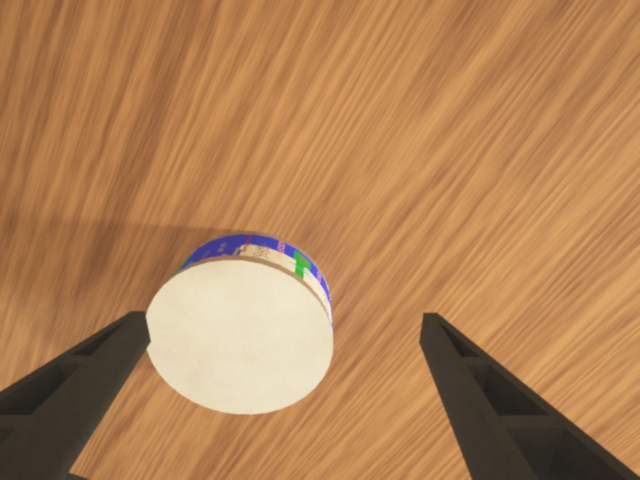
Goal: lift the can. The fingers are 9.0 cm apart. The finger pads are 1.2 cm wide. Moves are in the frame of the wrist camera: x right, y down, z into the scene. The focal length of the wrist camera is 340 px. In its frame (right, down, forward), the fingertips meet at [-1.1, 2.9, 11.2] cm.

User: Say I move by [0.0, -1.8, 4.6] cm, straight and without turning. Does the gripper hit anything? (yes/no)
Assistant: yes

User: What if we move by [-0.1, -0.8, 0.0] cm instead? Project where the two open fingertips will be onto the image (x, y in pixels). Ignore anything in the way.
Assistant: [146, 303] and [419, 304]

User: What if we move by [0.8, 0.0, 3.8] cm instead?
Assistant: [211, 304] and [414, 305]
